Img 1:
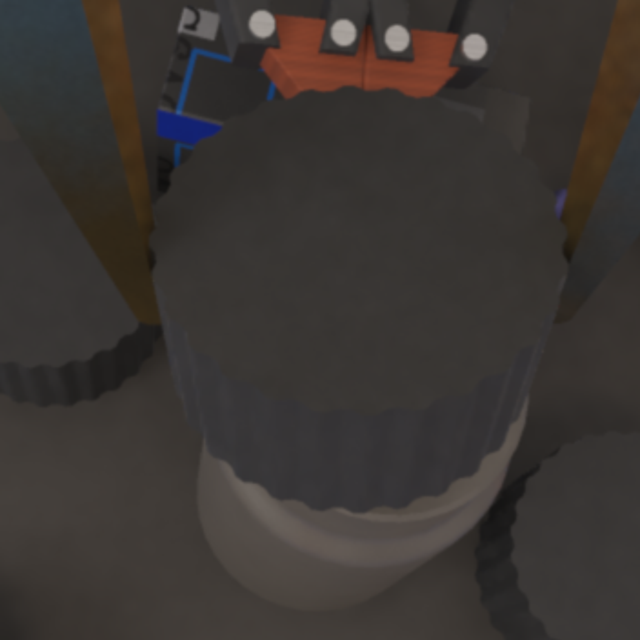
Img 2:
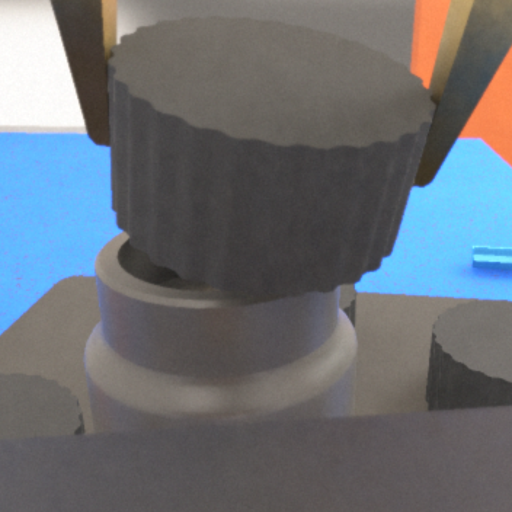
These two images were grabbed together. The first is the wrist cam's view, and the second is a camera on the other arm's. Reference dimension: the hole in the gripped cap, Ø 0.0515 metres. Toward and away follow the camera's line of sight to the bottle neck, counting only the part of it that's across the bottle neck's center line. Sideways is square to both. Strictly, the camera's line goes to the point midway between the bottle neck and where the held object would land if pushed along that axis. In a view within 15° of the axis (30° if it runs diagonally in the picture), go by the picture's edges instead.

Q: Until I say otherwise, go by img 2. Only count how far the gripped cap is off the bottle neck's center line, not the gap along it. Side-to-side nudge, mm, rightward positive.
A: -8.2 mm
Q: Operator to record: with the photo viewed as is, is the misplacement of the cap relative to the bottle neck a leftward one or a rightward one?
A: Rightward
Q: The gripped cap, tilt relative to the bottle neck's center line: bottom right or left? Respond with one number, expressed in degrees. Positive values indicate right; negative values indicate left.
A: -7
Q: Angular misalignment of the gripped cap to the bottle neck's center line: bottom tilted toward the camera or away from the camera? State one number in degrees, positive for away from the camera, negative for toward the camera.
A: 14
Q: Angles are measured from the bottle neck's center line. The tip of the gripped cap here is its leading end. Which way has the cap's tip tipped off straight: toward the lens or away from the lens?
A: Away from the lens, by 14°.
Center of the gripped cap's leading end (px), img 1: [350, 353]
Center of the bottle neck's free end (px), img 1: [388, 376]
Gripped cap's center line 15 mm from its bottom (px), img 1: [354, 295]
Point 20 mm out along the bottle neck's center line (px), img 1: [416, 332]
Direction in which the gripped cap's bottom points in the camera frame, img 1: [0.00, 0.44, 0.90]
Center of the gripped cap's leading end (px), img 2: [259, 205]
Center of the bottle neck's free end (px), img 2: [220, 247]
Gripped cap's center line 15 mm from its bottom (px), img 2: [268, 138]
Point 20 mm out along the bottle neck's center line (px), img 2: [215, 152]
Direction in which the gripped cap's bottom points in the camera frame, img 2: [-0.16, 0.79, 0.59]
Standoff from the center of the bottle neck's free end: 9.3 mm
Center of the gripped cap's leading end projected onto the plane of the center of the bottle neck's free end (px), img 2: [259, 247]
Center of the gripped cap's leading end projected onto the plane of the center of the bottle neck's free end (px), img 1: [340, 373]
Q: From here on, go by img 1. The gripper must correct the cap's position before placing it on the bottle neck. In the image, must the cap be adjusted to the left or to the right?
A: To the right
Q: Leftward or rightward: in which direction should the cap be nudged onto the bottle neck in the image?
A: Rightward
